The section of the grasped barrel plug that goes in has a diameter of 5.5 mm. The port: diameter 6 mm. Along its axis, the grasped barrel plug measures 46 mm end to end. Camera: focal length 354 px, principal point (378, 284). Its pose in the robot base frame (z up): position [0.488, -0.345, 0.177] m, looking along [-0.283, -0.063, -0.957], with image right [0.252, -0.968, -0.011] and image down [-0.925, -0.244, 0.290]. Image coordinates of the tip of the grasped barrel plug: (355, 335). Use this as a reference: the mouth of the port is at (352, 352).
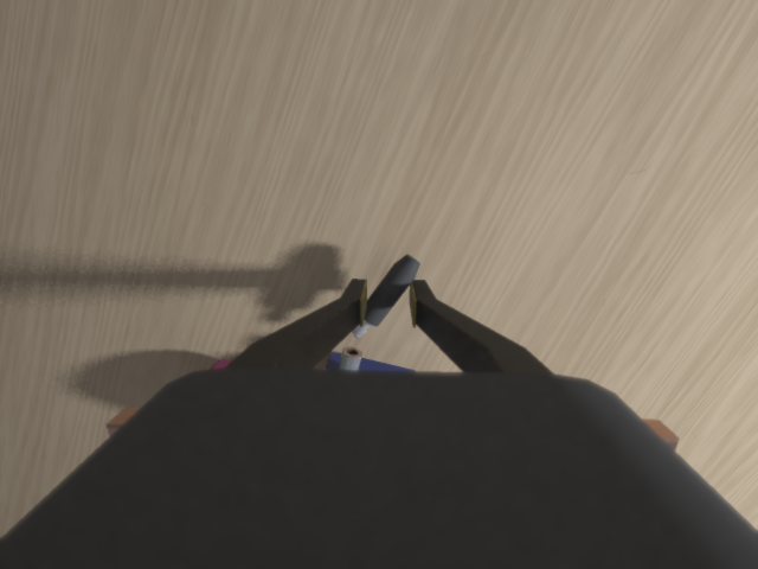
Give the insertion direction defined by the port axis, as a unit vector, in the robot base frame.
[-1.00, 0.00, 0.00]
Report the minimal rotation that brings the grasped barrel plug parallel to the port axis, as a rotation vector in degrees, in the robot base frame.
[0, 0, 21]
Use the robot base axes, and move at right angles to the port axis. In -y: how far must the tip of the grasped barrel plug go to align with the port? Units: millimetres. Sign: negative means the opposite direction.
0.5
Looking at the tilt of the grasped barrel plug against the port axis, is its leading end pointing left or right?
Left
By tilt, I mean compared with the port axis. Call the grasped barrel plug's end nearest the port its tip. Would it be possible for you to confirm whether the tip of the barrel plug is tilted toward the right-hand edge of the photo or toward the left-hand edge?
It is tilted toward the left-hand edge.
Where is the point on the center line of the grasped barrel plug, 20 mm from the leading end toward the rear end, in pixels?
(379, 303)
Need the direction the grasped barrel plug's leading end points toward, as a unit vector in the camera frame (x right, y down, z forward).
[-0.58, 0.78, 0.24]
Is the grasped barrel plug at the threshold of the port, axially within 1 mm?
No
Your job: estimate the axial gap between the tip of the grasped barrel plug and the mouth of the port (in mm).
9.2
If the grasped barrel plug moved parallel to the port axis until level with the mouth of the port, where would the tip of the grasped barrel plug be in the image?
(351, 352)
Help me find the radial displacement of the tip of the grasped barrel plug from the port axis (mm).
0.7
